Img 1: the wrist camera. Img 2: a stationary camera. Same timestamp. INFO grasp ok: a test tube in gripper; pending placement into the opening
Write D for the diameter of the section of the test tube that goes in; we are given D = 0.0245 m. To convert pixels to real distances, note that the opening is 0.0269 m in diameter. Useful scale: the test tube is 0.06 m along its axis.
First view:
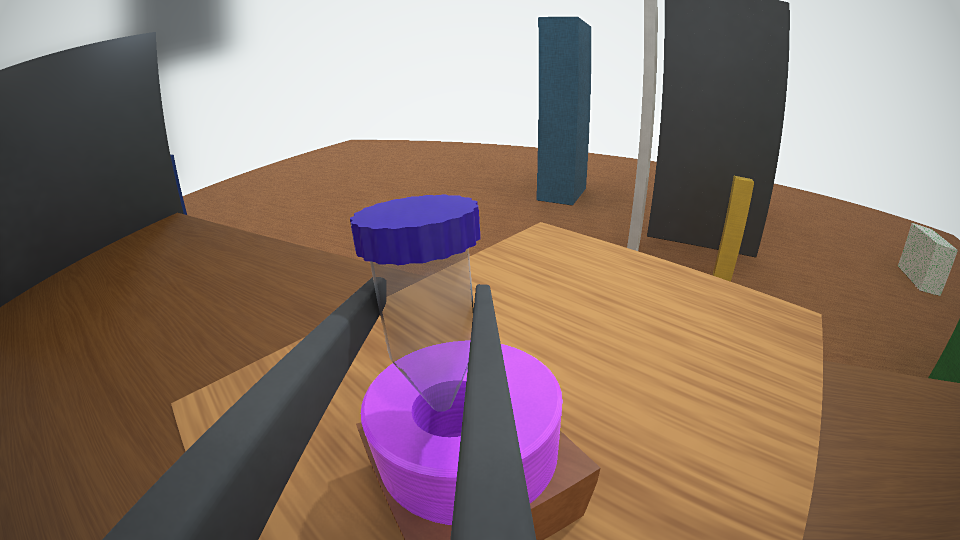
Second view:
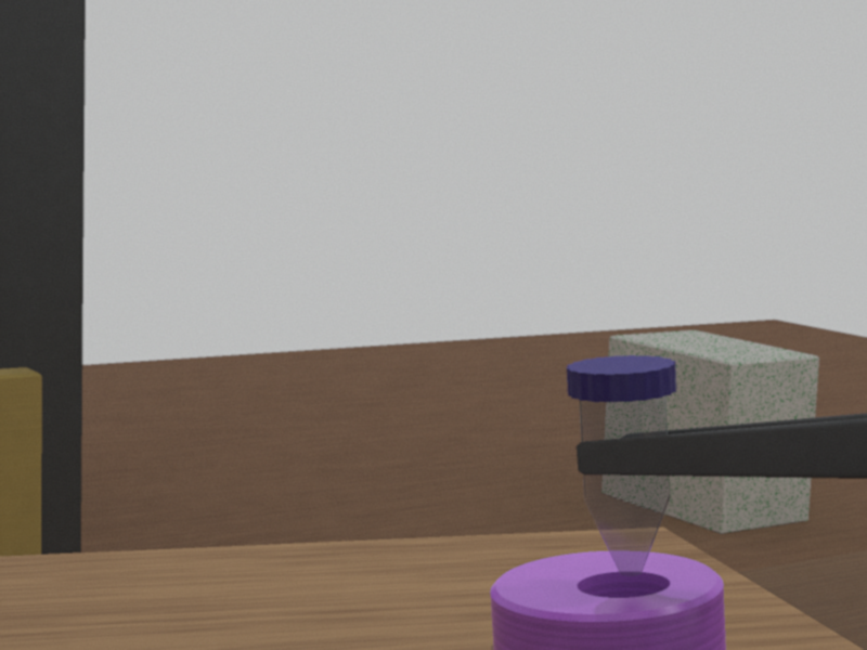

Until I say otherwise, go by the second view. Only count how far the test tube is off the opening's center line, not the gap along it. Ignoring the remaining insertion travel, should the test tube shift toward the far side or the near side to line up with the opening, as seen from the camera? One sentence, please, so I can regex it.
It should shift toward the far side.
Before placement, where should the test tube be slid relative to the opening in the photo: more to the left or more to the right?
It should be slid more to the left.
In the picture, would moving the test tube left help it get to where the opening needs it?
Yes
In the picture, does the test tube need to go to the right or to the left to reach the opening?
It needs to go to the left.
